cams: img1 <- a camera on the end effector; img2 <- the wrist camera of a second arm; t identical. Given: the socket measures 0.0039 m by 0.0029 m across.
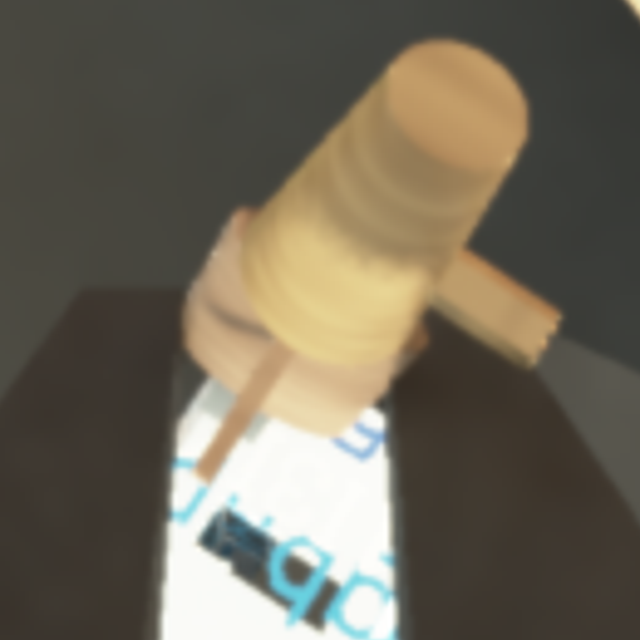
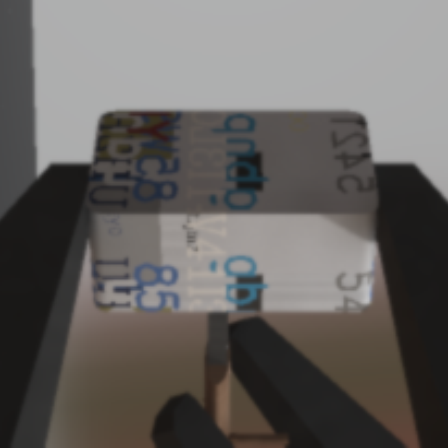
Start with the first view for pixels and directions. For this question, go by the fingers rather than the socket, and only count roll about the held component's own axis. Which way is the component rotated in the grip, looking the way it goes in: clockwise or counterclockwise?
clockwise

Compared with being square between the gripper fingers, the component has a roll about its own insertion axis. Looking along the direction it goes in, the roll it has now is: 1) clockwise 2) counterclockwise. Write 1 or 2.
1

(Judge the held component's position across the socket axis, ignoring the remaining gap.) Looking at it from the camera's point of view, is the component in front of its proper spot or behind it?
behind

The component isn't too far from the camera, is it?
Yes, it is.

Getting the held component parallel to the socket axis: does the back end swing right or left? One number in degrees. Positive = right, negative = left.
-9.7

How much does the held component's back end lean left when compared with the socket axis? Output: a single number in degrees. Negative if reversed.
-9.7

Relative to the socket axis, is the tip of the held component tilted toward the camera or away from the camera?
Away
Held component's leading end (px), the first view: (236, 407)
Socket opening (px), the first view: (235, 538)
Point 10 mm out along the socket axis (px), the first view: (234, 487)
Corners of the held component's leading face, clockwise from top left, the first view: (221, 368), (276, 406), (251, 446), (196, 408)
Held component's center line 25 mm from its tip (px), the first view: (323, 288)
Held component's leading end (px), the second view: (218, 304)
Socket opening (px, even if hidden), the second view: (244, 249)
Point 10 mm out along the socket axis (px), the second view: (244, 307)
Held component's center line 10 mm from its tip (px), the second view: (217, 369)
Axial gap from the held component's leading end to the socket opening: 12 mm
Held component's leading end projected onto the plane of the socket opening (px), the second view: (217, 237)
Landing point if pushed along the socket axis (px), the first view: (238, 471)

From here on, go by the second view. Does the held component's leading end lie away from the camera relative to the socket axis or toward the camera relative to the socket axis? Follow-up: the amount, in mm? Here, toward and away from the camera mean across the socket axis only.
2 mm away

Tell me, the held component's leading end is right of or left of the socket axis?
Left

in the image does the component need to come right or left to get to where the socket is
right
